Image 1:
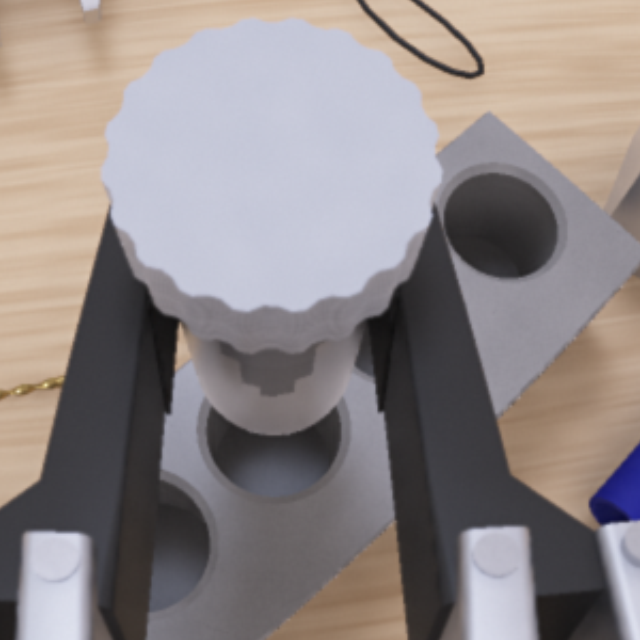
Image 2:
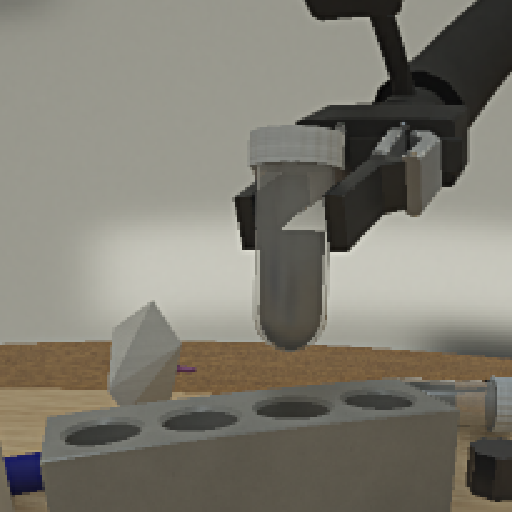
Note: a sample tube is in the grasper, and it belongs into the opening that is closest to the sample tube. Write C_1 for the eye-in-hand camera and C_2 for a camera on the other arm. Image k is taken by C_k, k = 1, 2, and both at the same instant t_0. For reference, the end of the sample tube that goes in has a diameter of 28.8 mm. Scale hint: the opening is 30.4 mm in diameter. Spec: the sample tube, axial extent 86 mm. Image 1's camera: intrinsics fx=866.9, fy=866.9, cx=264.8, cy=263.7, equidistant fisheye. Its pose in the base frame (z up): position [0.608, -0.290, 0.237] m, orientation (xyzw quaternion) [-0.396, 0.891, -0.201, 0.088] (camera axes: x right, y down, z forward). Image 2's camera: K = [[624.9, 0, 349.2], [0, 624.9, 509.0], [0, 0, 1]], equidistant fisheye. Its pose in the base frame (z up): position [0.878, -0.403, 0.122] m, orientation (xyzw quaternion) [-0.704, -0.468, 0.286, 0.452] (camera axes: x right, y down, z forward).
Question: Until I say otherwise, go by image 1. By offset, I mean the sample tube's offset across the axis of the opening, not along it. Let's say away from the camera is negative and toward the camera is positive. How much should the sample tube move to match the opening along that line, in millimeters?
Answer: +4 mm

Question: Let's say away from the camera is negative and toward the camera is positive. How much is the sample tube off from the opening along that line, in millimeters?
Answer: -4 mm

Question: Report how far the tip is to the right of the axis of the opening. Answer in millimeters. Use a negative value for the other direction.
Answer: 0

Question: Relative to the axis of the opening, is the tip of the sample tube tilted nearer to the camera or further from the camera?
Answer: further

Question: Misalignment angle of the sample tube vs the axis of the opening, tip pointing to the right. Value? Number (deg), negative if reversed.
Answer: 1
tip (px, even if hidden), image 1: [274, 377]
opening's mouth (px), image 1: [274, 428]
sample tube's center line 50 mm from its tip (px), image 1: [273, 281]
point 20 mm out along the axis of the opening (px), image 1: [275, 402]
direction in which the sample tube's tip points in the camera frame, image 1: [0.01, 0.39, 0.92]
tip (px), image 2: [289, 350]
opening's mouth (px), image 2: [293, 406]
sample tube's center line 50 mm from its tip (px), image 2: [293, 224]
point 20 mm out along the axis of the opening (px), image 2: [292, 359]
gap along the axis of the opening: 24 mm
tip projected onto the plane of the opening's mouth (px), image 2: [289, 409]
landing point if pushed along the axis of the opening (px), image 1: [272, 410]
